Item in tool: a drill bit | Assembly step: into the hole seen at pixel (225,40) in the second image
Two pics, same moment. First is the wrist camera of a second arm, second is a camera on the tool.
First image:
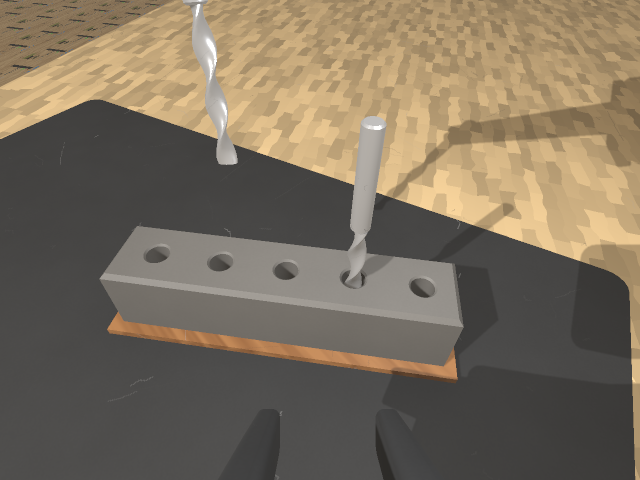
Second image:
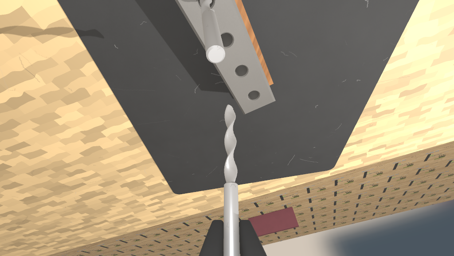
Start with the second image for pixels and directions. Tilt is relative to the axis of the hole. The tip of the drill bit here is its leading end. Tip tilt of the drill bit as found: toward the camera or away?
As found, the tip is tilted 9° toward the camera.
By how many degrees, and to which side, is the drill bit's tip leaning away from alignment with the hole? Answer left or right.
9 degrees, right
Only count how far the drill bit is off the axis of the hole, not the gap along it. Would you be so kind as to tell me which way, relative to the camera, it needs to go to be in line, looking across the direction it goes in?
Toward the camera
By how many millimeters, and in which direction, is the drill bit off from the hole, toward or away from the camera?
24 mm away from the camera
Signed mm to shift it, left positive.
-7 mm
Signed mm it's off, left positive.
7 mm
